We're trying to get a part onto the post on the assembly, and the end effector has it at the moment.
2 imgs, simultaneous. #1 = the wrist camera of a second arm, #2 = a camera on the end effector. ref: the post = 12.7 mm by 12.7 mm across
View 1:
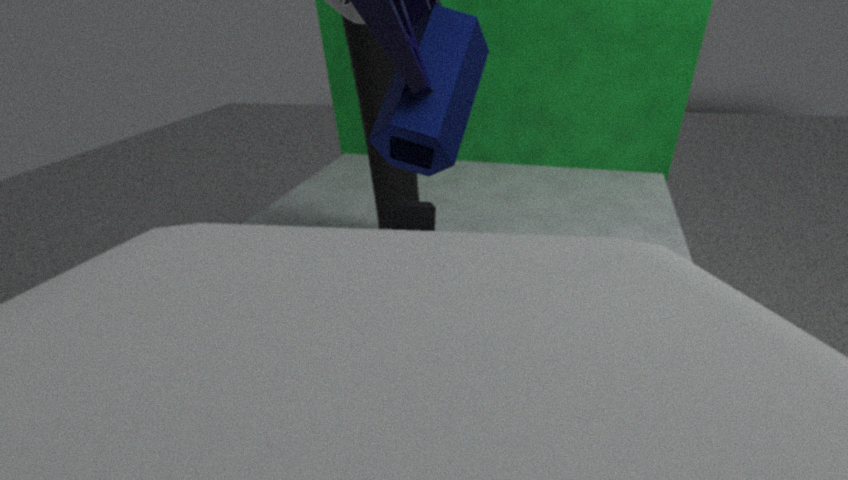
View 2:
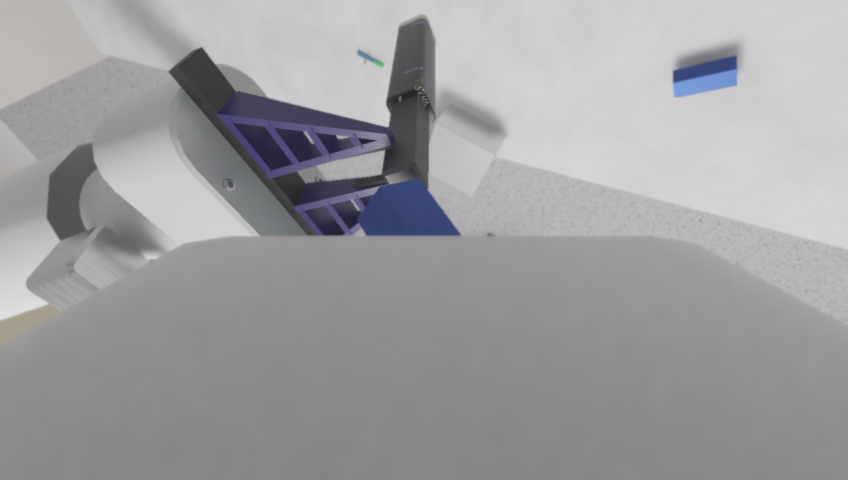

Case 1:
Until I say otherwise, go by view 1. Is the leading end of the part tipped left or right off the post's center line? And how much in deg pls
left, 15.1 degrees
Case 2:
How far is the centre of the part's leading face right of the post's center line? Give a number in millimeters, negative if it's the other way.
-1.4
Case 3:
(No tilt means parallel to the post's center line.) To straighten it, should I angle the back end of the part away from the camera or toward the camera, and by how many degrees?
Toward the camera, 25.0 degrees
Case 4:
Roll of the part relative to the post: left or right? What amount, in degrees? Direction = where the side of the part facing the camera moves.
left, 0.8 degrees
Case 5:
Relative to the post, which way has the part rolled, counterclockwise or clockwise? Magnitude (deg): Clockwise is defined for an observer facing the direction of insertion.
clockwise, 0.8 degrees
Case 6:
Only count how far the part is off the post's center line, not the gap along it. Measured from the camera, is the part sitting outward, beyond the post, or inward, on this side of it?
Inward
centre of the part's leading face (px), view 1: [411, 153]
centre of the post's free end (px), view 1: [414, 201]
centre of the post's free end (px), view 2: [405, 183]
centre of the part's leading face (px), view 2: [395, 209]
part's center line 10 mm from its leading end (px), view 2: [409, 230]
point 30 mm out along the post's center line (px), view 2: [399, 247]
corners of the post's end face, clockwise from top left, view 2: [384, 176], [413, 166], [425, 190], [397, 198]
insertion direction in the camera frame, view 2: [0.02, -0.72, 0.70]
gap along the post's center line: 14.0 mm
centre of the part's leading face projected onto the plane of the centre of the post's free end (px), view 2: [398, 182]
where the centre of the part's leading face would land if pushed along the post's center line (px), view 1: [409, 201]
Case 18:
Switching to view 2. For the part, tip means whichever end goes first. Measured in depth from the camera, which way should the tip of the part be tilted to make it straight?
Away from the camera
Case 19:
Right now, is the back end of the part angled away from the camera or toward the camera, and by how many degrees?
Away from the camera, 2.2 degrees
